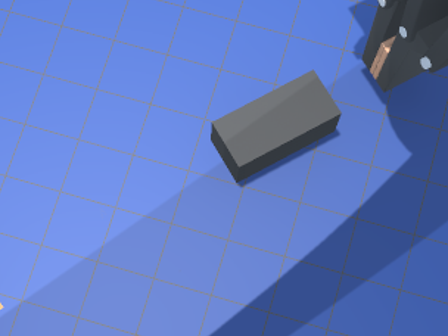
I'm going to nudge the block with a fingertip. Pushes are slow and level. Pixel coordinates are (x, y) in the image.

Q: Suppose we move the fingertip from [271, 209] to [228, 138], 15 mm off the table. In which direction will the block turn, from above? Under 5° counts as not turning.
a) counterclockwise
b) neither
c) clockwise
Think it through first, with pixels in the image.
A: In the image, it goes mostly up.
The center of mass is at [274, 126]. Projected to the push's height, it's at [275, 122].
The push's line passes left of the center of mass.
Pushing up, left of the center of mass, turns it clockwise.
Answer: c
